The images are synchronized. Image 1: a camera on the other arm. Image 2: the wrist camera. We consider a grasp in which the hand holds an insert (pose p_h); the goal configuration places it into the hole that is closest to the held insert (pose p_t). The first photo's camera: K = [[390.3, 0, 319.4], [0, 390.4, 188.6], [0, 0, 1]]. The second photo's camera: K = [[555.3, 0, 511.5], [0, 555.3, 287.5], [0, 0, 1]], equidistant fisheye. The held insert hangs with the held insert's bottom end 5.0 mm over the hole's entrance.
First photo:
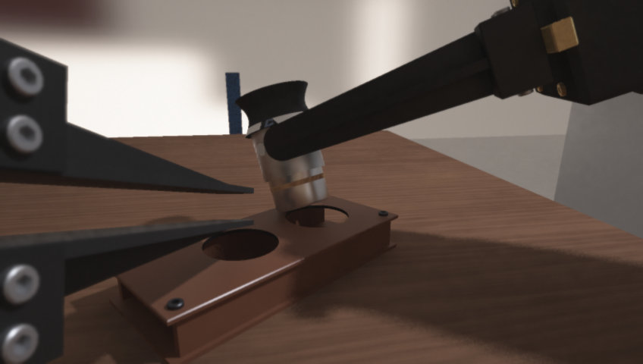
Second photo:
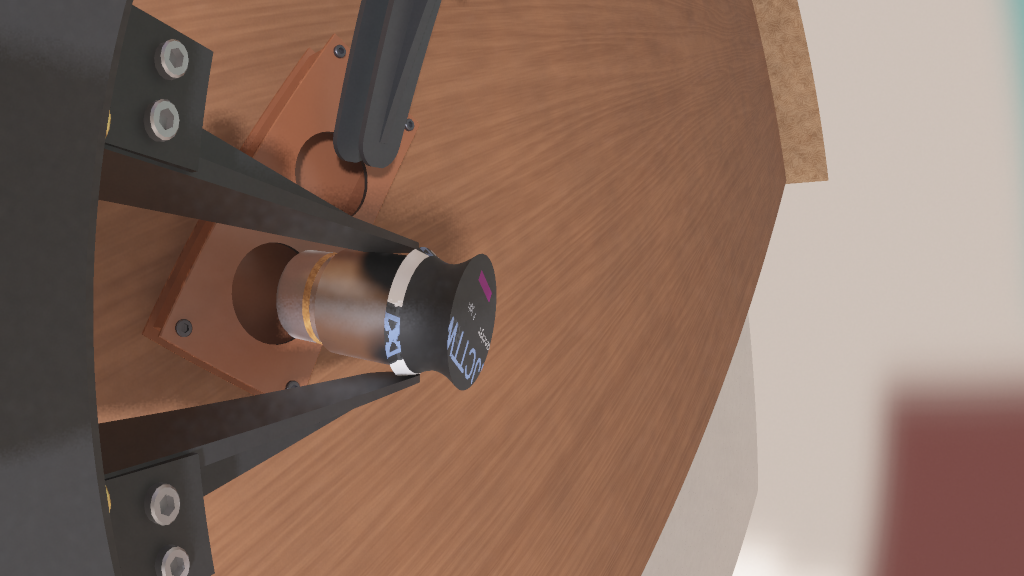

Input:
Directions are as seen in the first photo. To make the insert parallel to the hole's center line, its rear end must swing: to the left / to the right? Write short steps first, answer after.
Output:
Leading end at [303, 204]
50 mm back along its center line: [276, 109]
If it were straight, that would be at [302, 104]
The difference has a component of 27.8 px to the left
At about 2.05 px/mm, that's 27.8 / 2.05 = 13.6 mm
Its rear end leans asin(13.6 / 50) = 16° that way, so its leading end points to the right
So: right

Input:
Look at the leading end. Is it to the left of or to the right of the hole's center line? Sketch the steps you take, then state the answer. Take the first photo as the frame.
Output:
Leading end at [303, 204], hole at [316, 215]
Gap along the axis ≈ 5.0 mm
Pushed straight in, it lands at [303, 213]
Its miss has a component of 13.1 px to the left
Scale that way ≈ 1.96 px/mm
Offset = 13.1 / 1.96 = 6.7 mm
So: left

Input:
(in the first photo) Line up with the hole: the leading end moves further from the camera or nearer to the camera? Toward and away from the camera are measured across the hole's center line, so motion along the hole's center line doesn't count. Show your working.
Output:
The first photo: leading end at [303, 204], hole at [316, 215]
The second photo: leading end at [303, 294], hole at [276, 293]
Let g be the gap along the axis, d the offset away from the first photo's camera, and s the offset to the right in the first photo
s ≈ -6.7 mm
In the first photo it looks 5.4 mm out along the axis: 0.93 g + 0.36 d + 0.01 s = 5.4
In the second photo it looks 0.6 mm across the axis (down is positive): 0.97 d + 0.23 s = 0.6
Solving: g = 5.0 mm, d = 2.2 mm
So: nearer

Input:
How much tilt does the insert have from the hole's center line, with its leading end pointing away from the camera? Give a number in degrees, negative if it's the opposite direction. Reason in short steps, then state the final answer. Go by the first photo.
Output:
If it were straight, the insert would be seen about 71° from end-on
It's seen about 86° from end-on
Its rear end leans 86 - 71 = 15° further from the camera, so its leading end points nearer to the camera
So: -15
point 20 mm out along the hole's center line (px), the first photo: [317, 177]
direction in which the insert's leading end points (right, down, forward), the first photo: [0.27, 0.96, 0.05]
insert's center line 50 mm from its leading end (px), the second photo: [447, 318]
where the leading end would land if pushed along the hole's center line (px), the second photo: [294, 294]
